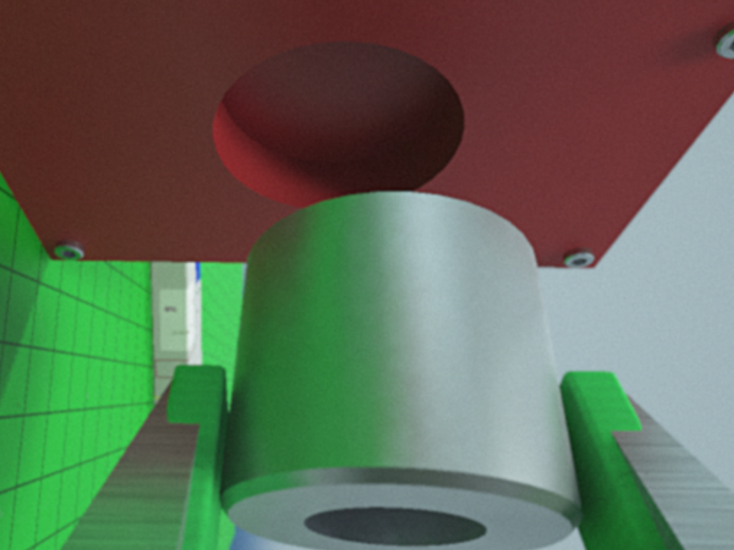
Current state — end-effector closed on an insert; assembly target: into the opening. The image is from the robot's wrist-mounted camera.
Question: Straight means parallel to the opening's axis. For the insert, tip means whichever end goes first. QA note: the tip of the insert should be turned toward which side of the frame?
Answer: Left
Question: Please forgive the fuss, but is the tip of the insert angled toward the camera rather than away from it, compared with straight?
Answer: No
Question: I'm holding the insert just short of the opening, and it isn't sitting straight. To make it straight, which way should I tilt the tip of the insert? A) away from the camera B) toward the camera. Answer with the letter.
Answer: B
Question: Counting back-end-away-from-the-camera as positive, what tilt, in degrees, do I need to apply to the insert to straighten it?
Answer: 2 degrees
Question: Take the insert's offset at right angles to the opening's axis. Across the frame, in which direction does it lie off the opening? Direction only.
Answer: right
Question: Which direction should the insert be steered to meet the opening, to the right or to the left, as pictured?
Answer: It should be steered to the left.
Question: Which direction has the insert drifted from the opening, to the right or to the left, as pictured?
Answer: It has drifted to the right.
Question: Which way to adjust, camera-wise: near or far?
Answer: Near.
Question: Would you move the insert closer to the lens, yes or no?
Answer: Yes
